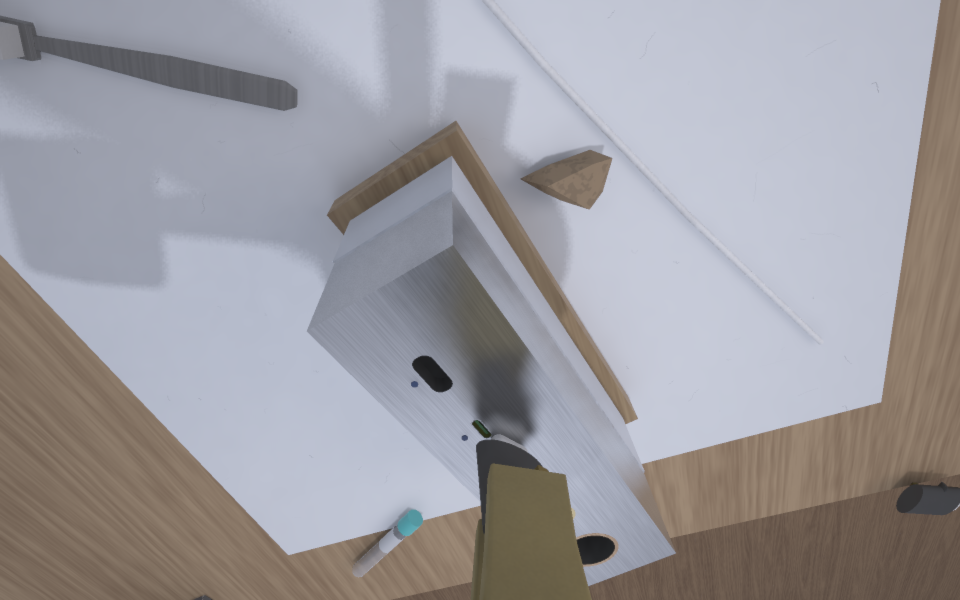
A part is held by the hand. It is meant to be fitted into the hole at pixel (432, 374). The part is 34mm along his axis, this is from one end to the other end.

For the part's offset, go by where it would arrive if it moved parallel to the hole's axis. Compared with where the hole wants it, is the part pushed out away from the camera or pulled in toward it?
Pushed out
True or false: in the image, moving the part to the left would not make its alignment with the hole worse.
True
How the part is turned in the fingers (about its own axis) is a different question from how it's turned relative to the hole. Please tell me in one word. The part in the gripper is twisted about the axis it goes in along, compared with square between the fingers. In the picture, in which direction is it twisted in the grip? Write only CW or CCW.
CW
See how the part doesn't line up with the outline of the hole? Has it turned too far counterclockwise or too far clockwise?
counterclockwise
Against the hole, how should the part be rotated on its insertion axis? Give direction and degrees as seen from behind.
Clockwise 23°
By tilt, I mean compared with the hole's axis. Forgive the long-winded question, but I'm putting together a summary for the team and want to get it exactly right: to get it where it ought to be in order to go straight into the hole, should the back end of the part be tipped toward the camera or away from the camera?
Away
